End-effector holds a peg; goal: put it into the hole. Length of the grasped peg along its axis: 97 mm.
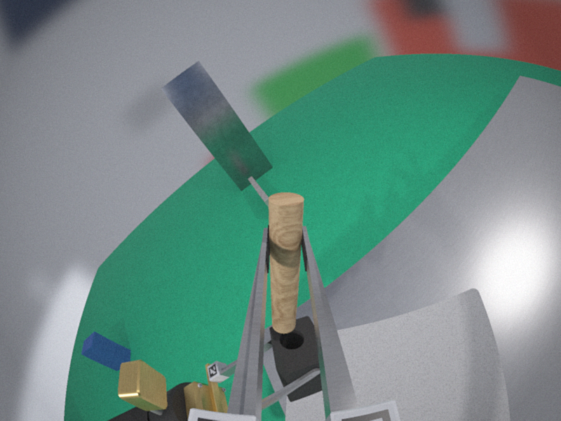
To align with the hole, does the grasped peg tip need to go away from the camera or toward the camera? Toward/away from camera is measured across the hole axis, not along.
Toward

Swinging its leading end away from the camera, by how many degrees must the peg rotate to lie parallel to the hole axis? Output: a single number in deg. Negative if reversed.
0.0

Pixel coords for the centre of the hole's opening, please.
[291, 339]

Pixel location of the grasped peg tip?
[283, 324]

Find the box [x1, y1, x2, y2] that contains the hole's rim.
[279, 329, 304, 349]

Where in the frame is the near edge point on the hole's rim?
[292, 349]

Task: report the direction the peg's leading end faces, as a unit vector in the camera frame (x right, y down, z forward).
[0.00, 0.91, 0.42]

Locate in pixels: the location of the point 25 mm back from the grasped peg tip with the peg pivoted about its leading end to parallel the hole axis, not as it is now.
[282, 302]

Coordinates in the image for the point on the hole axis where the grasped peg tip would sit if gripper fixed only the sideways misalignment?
[291, 332]

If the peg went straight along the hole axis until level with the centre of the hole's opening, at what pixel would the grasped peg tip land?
[284, 331]
